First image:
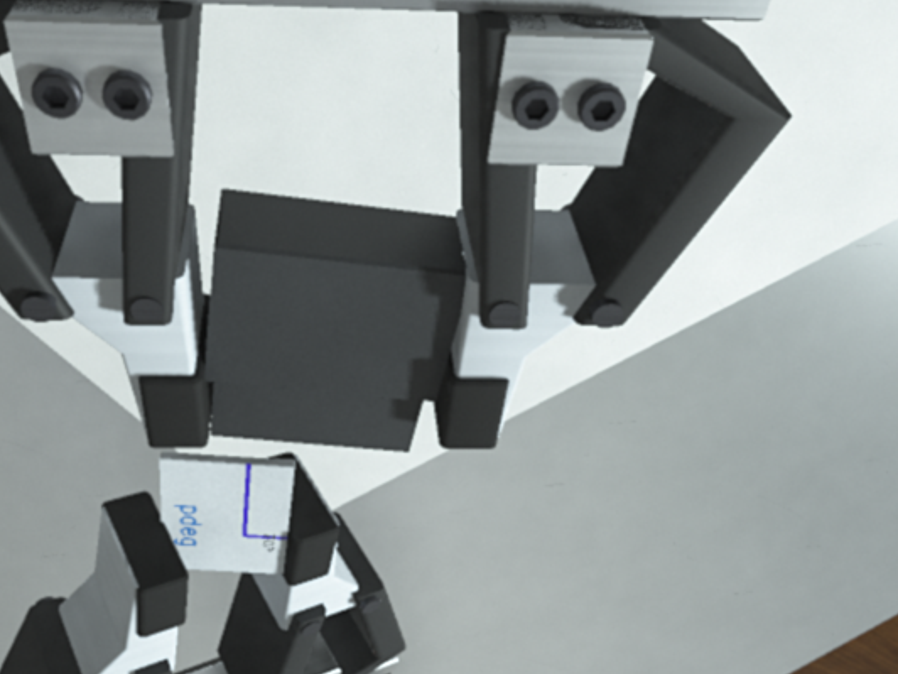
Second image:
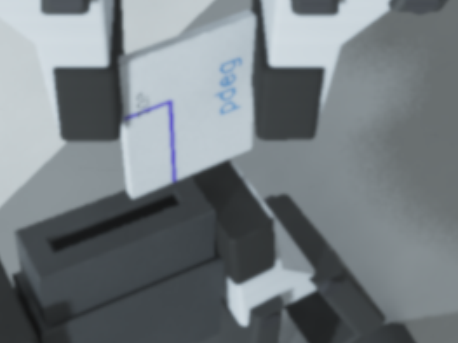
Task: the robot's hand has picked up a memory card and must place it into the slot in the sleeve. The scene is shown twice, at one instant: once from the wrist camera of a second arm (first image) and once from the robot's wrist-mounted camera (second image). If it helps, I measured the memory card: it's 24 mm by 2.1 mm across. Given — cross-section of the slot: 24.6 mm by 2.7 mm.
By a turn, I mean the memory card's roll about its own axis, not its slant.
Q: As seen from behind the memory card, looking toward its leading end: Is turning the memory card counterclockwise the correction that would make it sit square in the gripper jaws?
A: no
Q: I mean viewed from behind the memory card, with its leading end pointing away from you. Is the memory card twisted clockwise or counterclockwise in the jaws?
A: counterclockwise
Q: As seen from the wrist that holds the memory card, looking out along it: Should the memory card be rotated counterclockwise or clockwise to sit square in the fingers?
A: clockwise
